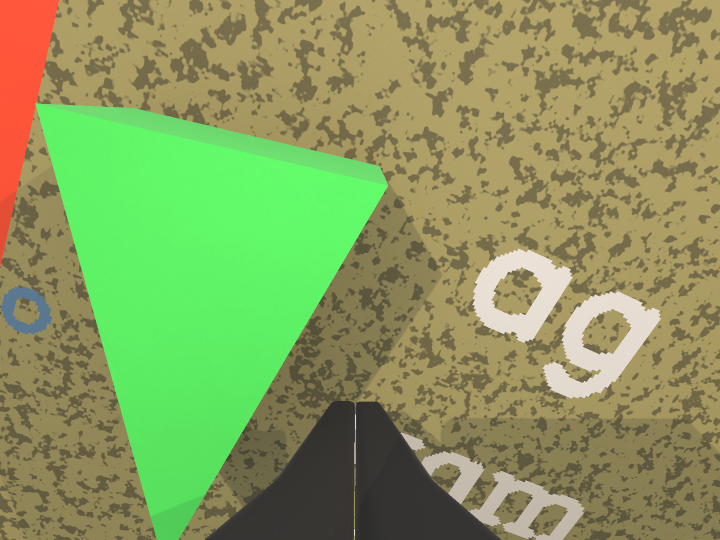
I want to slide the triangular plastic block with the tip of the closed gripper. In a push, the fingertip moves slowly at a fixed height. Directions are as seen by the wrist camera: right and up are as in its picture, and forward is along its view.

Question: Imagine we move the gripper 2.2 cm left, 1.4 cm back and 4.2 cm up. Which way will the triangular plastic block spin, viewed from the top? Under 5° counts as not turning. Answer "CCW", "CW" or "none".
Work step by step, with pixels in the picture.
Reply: The push goes from (355, 429) to (239, 239).
In the picture, it goes mostly up.
The center of mass is at (221, 285).
The push's line passes right of the center of mass.
Pushing up, right of the center of mass, turns it counterclockwise.
Answer: CCW
